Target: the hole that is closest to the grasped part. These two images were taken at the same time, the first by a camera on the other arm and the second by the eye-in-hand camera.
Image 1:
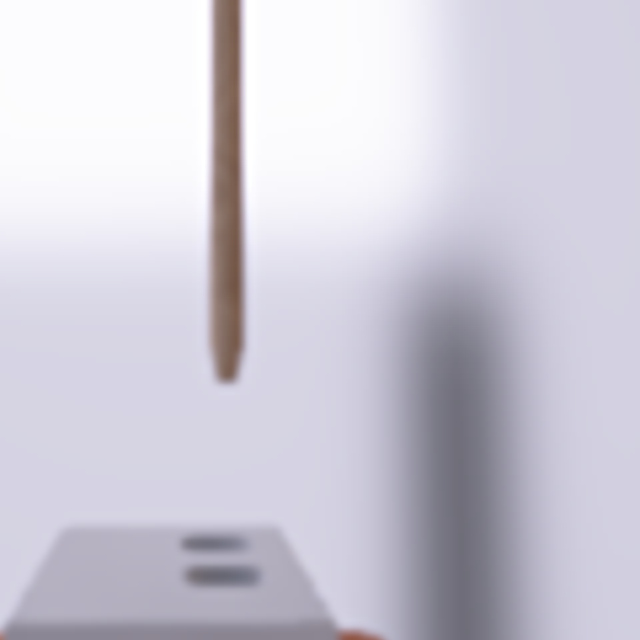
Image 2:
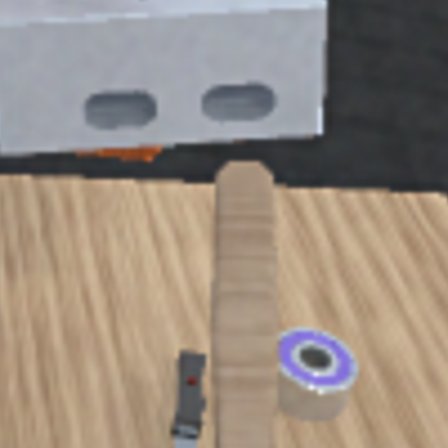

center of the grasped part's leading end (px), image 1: (226, 380)
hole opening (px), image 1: (216, 543)
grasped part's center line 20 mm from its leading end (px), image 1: (226, 210)
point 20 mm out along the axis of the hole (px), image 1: (214, 370)
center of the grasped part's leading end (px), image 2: (244, 166)
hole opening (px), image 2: (238, 102)
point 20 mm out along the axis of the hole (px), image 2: (251, 163)
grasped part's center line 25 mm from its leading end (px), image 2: (244, 259)
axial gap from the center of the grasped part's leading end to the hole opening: 19 mm
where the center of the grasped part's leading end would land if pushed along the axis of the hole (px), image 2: (233, 109)
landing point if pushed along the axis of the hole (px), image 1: (227, 545)

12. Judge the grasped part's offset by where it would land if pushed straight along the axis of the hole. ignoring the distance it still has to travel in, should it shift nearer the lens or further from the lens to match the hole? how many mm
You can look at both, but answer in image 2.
nearer the lens, 1 mm

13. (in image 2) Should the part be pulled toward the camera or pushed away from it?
pulled

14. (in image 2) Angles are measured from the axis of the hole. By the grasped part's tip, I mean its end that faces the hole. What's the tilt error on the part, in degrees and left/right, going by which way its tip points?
6° right

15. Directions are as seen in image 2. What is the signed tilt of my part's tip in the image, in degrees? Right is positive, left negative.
6°

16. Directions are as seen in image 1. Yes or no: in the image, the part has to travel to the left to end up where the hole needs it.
Yes

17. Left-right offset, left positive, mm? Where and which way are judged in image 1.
-1 mm

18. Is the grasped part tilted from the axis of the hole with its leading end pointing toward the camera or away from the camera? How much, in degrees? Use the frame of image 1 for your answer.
away, 6°

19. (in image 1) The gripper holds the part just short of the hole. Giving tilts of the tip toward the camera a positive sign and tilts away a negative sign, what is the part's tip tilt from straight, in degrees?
-6°
